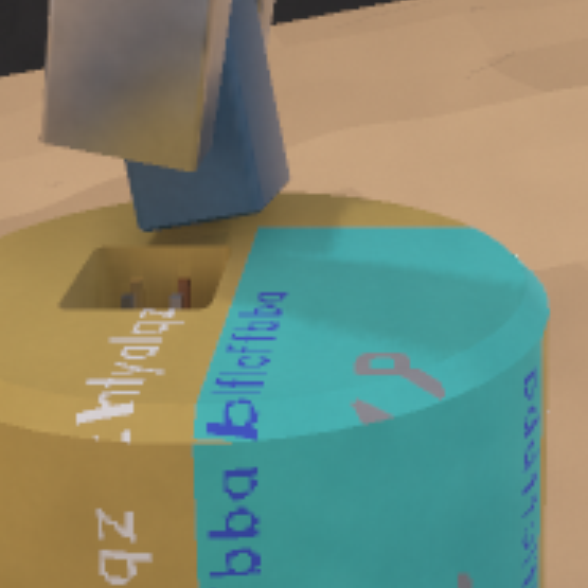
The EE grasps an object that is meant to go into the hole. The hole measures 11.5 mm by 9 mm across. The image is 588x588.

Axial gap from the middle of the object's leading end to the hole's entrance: 1 mm
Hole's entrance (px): (149, 276)
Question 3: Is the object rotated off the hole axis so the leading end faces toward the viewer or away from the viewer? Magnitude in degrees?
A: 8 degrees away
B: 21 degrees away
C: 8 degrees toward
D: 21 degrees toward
C
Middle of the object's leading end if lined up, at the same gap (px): (148, 255)
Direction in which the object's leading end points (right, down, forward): [0.18, 0.98, 0.12]
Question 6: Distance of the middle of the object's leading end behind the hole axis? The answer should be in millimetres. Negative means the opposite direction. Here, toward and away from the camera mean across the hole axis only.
9
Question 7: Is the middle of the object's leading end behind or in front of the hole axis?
Behind
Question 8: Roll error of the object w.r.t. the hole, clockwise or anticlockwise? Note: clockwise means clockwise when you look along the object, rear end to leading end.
Clockwise
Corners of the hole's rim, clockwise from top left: (96, 245), (234, 245), (208, 310), (54, 310)
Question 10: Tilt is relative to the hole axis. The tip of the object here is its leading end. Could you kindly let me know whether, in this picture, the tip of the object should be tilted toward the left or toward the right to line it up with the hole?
The tip should be tilted toward the left.
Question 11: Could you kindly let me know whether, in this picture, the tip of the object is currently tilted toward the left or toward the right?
The tip is tilted toward the right.
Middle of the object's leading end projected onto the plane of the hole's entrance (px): (218, 225)
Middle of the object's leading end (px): (218, 206)
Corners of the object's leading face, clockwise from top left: (135, 234), (177, 199), (293, 180), (263, 213)
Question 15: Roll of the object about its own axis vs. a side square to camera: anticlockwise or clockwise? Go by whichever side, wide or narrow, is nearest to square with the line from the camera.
Clockwise
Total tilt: 12 degrees
